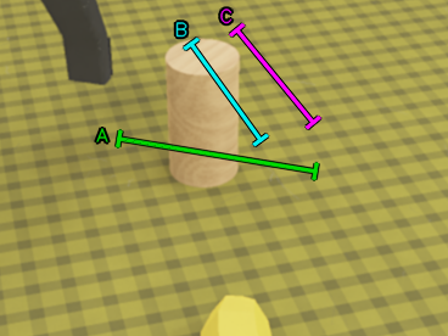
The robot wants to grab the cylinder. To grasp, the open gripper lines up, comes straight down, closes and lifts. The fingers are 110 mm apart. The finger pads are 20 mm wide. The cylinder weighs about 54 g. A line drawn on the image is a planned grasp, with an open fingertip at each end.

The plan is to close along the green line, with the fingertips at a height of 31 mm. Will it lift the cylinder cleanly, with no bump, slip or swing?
No
